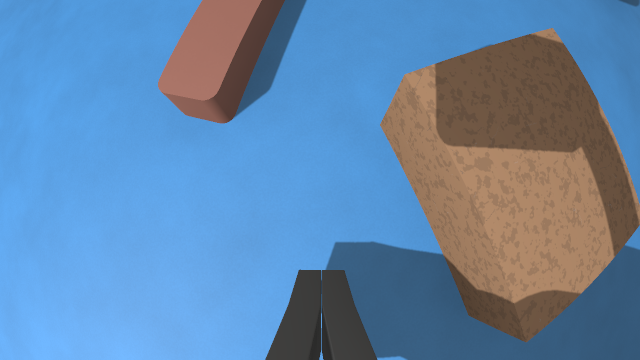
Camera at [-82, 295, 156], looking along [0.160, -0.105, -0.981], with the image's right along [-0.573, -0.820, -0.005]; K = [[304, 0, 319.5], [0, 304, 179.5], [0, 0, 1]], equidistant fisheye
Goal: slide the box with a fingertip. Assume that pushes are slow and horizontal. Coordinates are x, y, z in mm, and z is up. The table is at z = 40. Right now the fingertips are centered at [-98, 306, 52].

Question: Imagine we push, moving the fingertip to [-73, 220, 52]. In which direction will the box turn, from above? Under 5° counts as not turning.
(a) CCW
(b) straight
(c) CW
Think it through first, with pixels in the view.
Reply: The push goes from [321, 295] to [460, 107].
In the view, it goes mostly up.
The center of mass is at [526, 171]. Projected to the push's height, it's at [514, 176].
The push's line passes left of the center of mass.
Pushing up, left of the center of mass, turns it clockwise.
Answer: c
